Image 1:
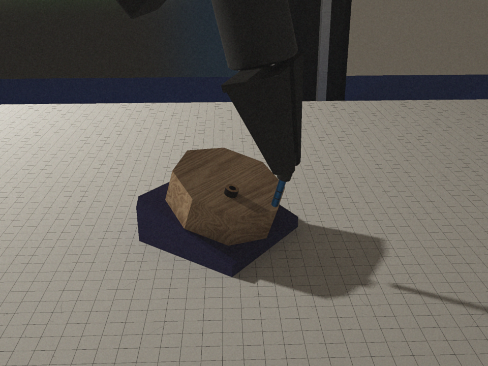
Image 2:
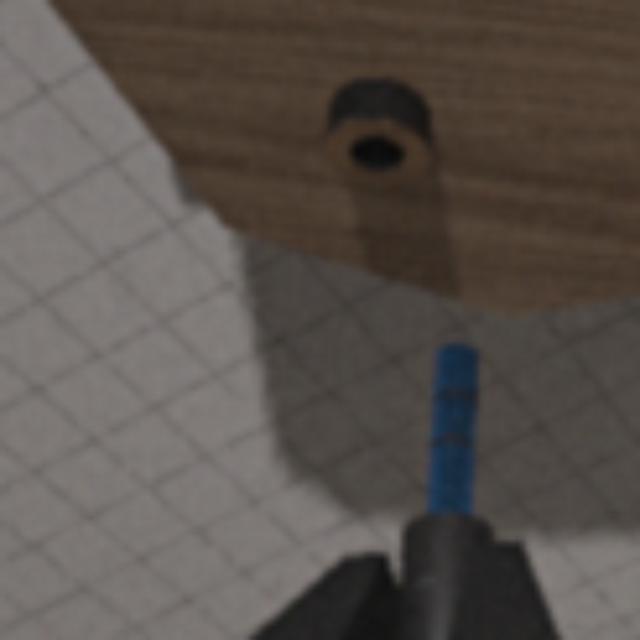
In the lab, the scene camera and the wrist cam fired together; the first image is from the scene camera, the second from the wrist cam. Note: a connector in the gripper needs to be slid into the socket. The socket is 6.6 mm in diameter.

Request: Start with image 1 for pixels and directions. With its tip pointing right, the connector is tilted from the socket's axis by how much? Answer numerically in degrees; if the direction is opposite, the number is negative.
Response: 2
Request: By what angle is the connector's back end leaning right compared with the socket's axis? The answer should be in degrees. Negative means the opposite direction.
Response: -2
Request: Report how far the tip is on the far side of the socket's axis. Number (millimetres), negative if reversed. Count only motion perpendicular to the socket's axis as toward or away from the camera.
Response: -5.9
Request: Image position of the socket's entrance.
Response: (232, 188)
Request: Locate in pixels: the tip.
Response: (274, 205)
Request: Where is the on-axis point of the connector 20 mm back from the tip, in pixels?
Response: (280, 187)
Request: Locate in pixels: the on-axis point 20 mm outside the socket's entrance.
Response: (238, 169)
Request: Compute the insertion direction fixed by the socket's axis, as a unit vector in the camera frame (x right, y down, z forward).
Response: [-0.27, 0.80, 0.54]
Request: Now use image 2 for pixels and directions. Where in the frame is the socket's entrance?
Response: (377, 154)
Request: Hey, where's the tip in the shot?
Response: (457, 351)
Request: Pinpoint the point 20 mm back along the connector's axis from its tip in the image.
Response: (451, 469)
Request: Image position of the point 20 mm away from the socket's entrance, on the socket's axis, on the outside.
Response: (366, 288)
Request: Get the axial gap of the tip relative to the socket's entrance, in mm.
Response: 1.1
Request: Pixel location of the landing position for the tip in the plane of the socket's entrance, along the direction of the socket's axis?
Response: (457, 344)
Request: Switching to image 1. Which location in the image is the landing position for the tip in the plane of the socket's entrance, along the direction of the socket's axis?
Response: (273, 206)
